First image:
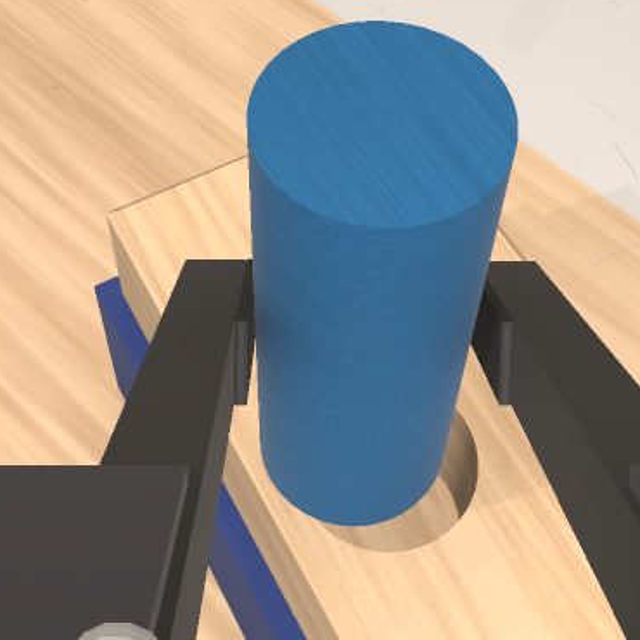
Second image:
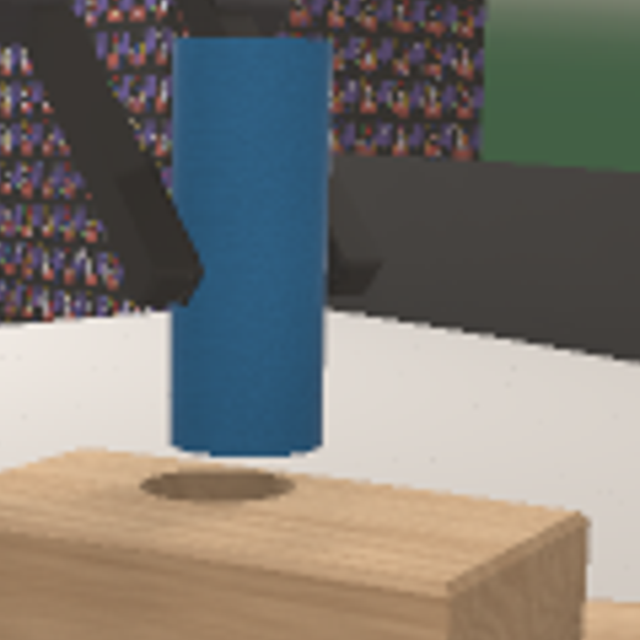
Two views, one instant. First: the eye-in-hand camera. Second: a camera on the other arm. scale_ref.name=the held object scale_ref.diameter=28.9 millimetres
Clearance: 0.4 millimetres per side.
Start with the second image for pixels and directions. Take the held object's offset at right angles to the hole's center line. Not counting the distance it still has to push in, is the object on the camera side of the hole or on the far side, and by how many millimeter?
On the far side, 2 mm.
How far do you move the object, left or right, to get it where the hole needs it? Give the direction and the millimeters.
5 mm left
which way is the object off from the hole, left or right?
right
